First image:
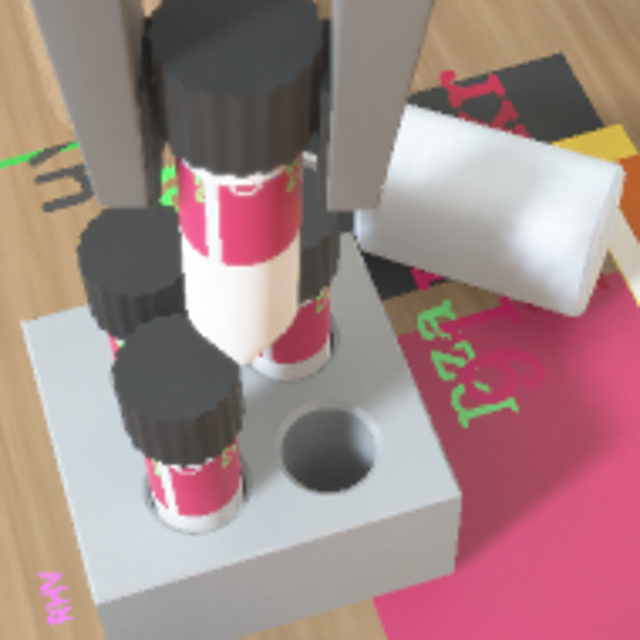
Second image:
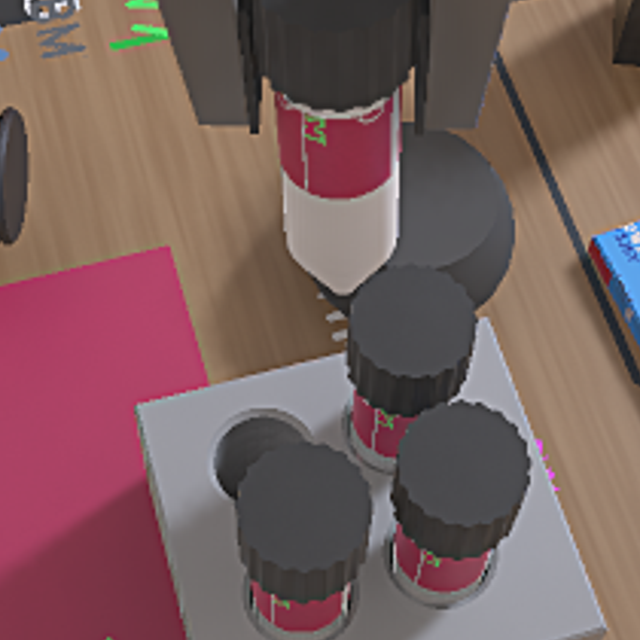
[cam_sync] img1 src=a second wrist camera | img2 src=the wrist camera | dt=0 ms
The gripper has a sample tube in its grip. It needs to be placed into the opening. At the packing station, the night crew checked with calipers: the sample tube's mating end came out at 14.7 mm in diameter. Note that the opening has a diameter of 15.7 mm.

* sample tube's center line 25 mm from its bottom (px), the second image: (340, 181)
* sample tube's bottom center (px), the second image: (342, 283)
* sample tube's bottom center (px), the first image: (243, 352)
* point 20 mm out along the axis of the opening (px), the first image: (326, 383)
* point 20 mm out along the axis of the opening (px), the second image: (261, 406)
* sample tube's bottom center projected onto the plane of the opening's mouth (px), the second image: (333, 410)
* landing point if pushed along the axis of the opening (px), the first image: (260, 494)
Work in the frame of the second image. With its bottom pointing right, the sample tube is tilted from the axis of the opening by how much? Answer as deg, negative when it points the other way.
3
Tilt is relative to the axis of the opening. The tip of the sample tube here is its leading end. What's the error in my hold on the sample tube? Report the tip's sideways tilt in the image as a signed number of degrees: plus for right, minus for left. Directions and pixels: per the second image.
3°
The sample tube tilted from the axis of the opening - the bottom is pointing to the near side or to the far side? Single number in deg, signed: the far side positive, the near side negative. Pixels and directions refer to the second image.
-2
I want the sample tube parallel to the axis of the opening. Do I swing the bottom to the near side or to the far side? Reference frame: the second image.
far side
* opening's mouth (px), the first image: (328, 446)
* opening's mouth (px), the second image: (262, 459)
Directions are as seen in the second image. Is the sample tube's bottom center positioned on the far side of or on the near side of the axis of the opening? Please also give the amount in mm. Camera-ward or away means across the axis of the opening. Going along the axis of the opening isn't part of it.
far side, 9 mm
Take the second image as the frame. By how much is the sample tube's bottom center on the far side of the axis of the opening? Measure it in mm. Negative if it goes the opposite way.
9
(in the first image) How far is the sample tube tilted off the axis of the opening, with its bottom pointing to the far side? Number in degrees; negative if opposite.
2
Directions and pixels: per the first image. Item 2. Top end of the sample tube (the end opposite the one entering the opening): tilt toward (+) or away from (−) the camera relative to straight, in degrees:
2°
